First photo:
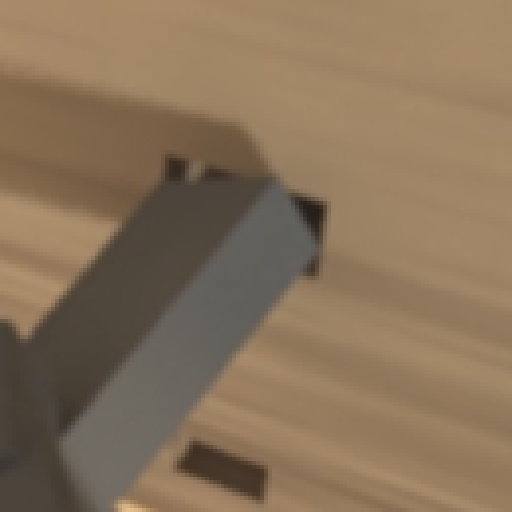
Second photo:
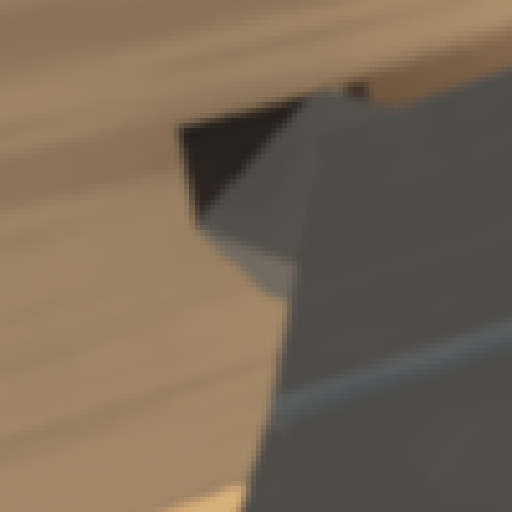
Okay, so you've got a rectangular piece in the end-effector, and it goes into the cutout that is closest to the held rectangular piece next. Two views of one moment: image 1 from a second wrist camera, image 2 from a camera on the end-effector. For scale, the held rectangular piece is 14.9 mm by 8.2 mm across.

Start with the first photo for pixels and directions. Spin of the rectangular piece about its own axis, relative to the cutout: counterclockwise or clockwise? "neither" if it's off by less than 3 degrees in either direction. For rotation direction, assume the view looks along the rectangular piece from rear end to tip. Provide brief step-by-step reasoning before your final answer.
Across its tip, its midline runs from (221, 179) to (258, 242)
Matched to the cutout, that would run from (239, 183) to (240, 237)
So it's rolled about 31° counterclockwise
Final answer: counterclockwise
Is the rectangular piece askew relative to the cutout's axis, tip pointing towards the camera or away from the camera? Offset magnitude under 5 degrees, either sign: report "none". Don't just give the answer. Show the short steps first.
If it were straight, the rectangular piece would be seen about 45° from end-on
It's seen about 57° from end-on
Its rear end leans 57 - 45 = 12° away from the camera, so its tip points towards the camera
Final answer: towards
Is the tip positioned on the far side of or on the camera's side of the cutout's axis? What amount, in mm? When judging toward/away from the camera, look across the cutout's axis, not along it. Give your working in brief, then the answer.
The first photo: tip at (239, 211), cutout at (241, 216)
The second photo: tip at (288, 189), cutout at (281, 154)
Let g be the gap along the axis, d the offset away from the first photo's camera, and s the offset to the right in the first photo
s ≈ -0.4 mm
In the first photo it looks -0.3 mm out along the axis: 0.71 g + 0.71 d = -0.3
In the second photo it looks 2.3 mm out along the axis: 0.48 g - 0.47 d - 0.74 s = 2.3
Solving: g = 1.9 mm, d = -2.3 mm
Final answer: camera's side, 2.3 mm
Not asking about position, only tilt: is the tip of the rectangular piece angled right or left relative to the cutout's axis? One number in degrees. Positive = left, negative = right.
-4
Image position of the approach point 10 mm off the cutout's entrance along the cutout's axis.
(193, 285)
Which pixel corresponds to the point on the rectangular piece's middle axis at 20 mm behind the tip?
(109, 369)
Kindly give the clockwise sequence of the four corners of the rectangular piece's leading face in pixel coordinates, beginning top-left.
(167, 182), (279, 176), (316, 241), (204, 242)
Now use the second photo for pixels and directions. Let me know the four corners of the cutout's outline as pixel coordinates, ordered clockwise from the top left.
(176, 126), (365, 79), (379, 180), (195, 229)
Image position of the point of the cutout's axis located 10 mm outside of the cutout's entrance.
(329, 198)
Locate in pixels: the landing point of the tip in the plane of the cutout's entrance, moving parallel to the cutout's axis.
(279, 181)
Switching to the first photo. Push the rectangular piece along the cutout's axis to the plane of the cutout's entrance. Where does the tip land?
(248, 198)
